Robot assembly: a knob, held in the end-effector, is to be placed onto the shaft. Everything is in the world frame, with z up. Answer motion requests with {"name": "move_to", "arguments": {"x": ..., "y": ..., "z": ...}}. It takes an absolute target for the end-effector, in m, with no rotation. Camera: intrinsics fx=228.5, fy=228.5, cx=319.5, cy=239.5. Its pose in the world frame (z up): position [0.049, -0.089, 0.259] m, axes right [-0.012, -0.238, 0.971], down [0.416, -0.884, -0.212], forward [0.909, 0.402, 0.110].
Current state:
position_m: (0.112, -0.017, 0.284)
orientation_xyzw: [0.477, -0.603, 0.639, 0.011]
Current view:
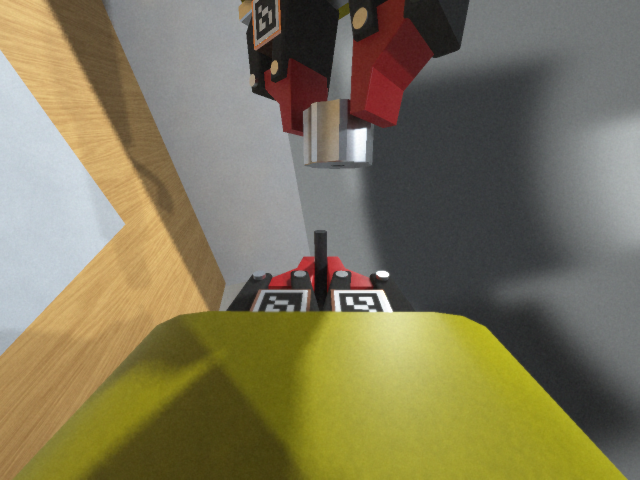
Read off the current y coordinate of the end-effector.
-0.017 m
